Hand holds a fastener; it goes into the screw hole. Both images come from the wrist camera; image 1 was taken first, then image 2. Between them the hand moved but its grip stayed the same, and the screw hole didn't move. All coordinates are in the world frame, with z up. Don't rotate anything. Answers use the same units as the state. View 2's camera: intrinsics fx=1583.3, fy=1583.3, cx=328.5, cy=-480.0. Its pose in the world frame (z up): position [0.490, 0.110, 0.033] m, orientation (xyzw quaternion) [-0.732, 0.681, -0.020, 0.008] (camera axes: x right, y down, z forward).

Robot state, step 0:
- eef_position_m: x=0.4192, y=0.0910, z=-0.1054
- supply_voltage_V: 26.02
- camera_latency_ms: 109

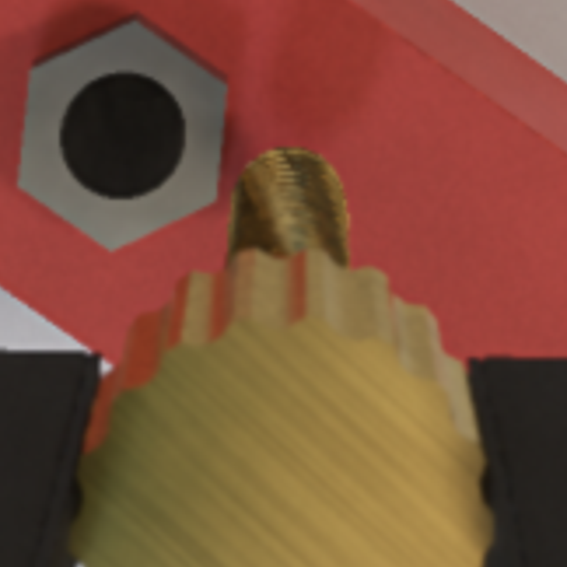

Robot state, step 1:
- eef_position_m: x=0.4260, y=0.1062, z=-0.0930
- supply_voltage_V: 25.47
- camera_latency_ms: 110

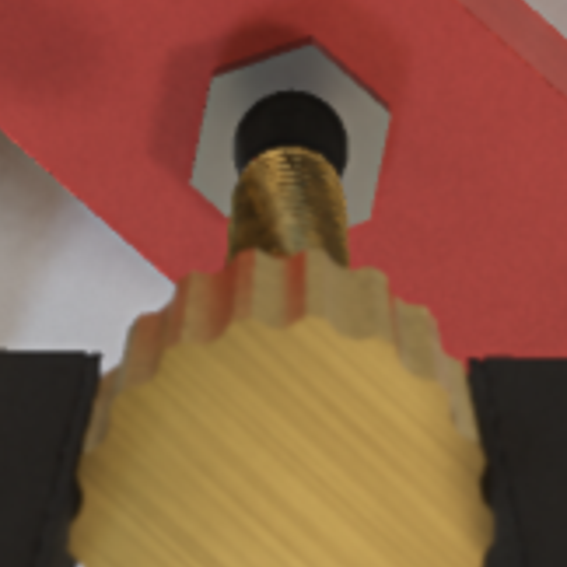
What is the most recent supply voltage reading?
25.47 V
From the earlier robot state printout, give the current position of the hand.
x=0.4260, y=0.1062, z=-0.0930
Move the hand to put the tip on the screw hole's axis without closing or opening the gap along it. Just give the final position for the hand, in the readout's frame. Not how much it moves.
x=0.4263, y=0.1061, z=-0.0930
